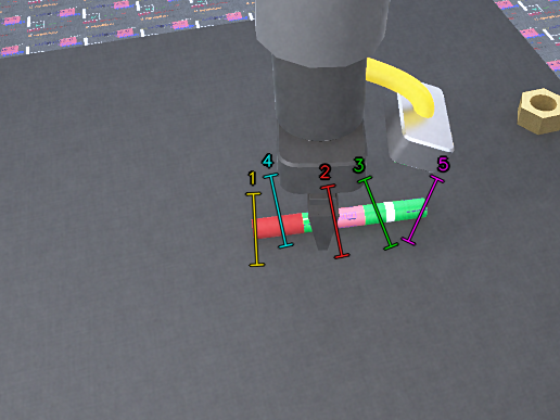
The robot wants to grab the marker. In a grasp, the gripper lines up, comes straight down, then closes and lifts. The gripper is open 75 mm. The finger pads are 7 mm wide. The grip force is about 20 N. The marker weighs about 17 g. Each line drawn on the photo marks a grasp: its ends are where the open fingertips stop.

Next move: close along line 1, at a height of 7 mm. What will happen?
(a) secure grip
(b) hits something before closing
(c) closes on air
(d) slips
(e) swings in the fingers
a
